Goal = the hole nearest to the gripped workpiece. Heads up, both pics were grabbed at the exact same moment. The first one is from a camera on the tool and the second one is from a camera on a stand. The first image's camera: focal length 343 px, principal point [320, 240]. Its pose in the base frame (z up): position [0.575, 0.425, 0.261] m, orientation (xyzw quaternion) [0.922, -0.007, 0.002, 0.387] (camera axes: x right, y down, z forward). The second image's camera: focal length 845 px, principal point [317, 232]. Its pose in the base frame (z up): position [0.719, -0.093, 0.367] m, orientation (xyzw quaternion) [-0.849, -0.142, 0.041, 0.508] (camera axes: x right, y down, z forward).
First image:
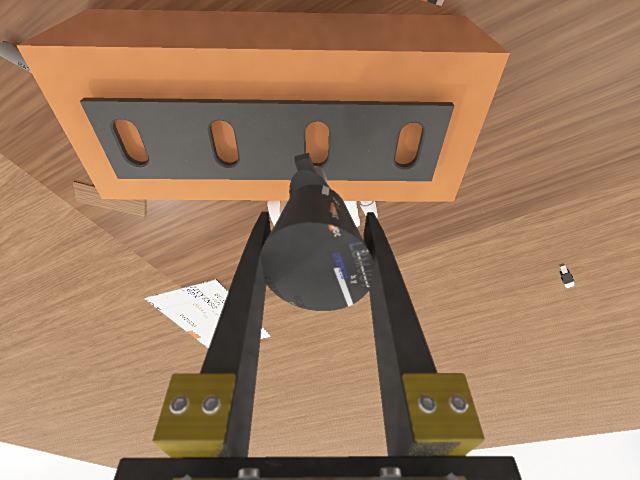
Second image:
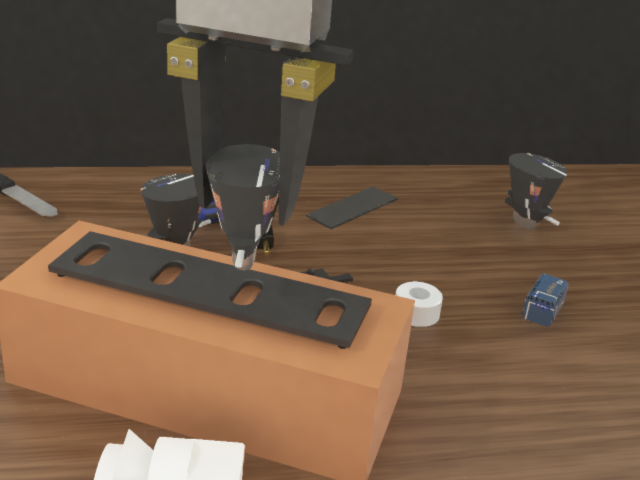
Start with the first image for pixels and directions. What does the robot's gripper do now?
Twist the gripped workpiece 16 degrees clockwise, as seen from its back end. Move the gripped workpiece 0.0074 m closer to the camera. Then slide it straight in.
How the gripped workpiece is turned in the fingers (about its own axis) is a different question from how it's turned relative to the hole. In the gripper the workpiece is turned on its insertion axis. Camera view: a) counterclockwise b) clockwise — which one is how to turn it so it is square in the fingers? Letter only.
b
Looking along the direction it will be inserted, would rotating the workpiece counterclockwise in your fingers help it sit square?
No
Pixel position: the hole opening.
[317, 146]
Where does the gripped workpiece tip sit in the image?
[317, 183]
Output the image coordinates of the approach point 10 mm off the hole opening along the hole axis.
[317, 155]
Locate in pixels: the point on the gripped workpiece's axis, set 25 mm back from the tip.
[317, 214]
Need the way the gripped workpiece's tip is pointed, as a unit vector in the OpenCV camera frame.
[-0.01, -0.71, 0.70]
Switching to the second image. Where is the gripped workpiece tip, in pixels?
[244, 260]
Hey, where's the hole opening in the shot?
[247, 291]
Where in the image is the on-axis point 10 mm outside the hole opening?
[247, 277]
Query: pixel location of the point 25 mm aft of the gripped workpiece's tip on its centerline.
[245, 223]
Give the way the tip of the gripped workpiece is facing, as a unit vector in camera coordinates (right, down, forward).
[-0.08, 0.87, 0.48]
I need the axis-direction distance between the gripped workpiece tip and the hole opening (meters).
0.0264
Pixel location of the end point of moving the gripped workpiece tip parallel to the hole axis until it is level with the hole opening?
[243, 297]
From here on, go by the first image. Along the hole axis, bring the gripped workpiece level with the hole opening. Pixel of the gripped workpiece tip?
[317, 157]
